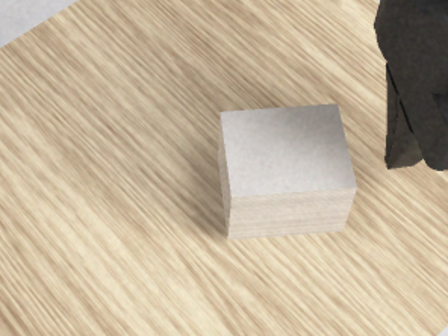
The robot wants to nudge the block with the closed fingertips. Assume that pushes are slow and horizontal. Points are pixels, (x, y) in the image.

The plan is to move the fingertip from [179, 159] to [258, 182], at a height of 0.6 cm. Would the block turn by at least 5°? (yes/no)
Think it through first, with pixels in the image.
In the image, it goes mostly right.
The center of mass is at [282, 172]. Projected to the push's height, it's at [279, 189].
The push's line passes through the center of mass.
Pushing right, through the center of mass, slides it with almost no turn.
Answer: no
